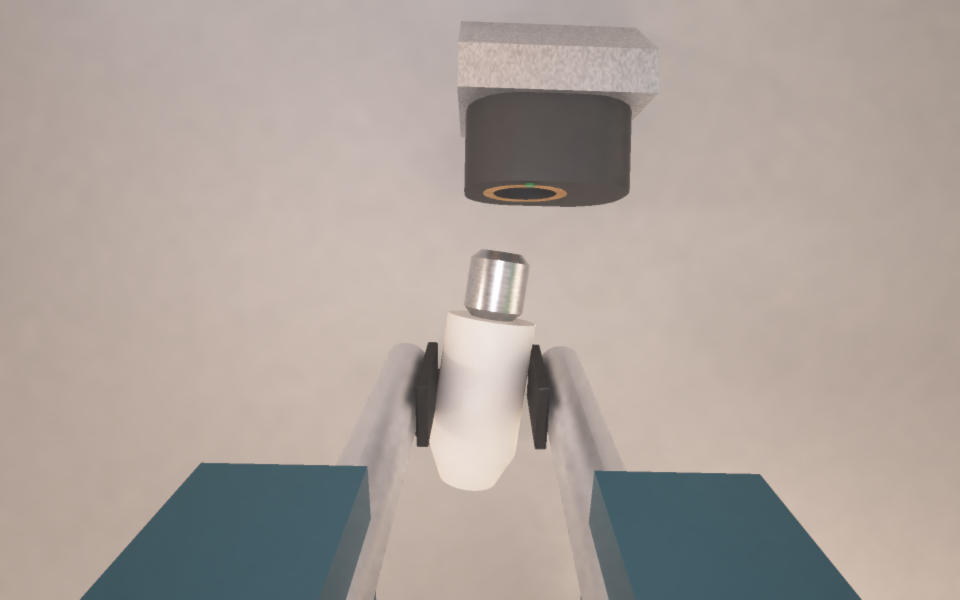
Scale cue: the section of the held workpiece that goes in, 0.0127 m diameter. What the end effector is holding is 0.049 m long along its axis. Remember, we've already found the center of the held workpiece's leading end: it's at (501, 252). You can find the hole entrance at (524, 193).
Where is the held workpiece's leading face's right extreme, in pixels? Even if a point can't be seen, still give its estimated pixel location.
(522, 255)

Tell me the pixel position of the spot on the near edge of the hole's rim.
(525, 187)

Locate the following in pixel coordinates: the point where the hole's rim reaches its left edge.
(493, 193)

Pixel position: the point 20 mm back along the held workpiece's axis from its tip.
(487, 345)

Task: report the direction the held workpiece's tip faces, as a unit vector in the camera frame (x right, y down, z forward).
[0.15, -0.99, -0.06]

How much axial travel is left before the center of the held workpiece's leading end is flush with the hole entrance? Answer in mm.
12.1 mm

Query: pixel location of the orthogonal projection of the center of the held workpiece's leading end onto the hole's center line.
(523, 252)

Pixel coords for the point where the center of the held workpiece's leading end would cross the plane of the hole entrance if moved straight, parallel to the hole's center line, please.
(503, 194)

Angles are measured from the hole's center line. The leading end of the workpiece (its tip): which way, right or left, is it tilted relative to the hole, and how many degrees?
Right, 7°

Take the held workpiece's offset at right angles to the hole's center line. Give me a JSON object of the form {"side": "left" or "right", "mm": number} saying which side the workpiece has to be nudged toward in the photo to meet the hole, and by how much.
{"side": "right", "mm": 4.5}

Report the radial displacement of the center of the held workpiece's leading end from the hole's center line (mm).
4.6
